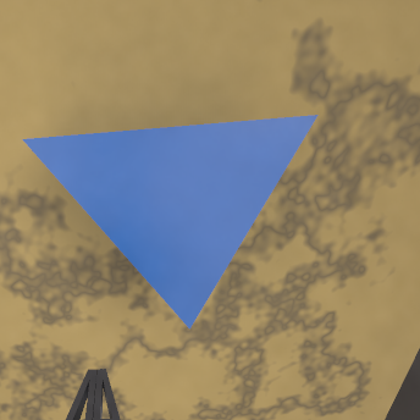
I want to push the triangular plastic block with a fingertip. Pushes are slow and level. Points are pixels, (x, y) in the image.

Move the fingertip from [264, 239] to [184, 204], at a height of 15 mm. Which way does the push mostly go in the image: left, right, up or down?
left

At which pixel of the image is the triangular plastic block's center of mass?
[166, 197]

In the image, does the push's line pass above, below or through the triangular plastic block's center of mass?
Through it

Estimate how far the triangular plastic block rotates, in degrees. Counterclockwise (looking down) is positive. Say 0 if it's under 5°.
0
